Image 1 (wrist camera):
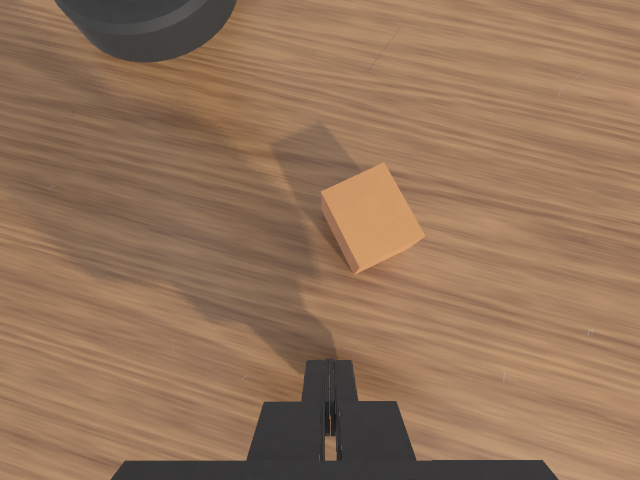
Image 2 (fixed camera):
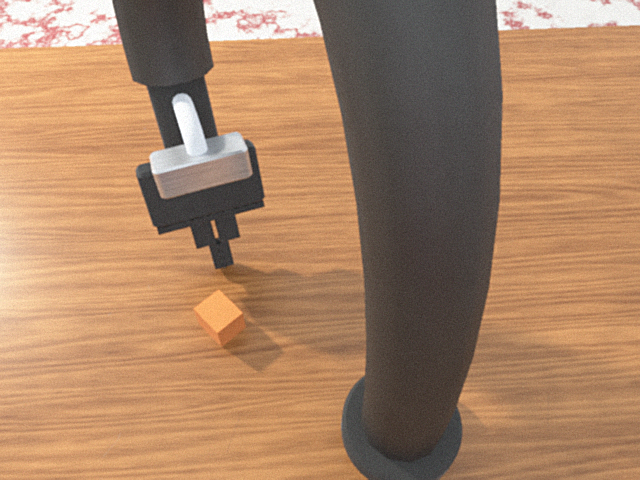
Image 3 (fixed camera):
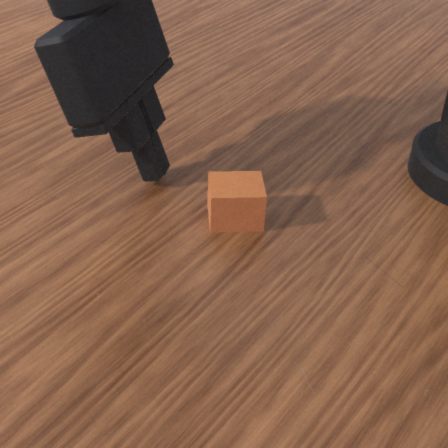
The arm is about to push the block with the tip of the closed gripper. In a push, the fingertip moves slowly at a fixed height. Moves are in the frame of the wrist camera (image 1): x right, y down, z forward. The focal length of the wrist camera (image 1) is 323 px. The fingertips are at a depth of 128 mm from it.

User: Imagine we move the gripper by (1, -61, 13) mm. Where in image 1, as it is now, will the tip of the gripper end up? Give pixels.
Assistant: (330, 221)

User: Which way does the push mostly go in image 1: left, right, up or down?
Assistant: up

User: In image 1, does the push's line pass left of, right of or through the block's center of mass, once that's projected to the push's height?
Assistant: Left of it

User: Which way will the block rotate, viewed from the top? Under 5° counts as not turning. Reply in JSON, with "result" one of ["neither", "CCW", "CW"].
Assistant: {"result": "CW"}

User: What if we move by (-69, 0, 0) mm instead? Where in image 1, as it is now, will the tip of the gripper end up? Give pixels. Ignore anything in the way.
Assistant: (154, 372)

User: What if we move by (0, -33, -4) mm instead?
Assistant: (329, 292)
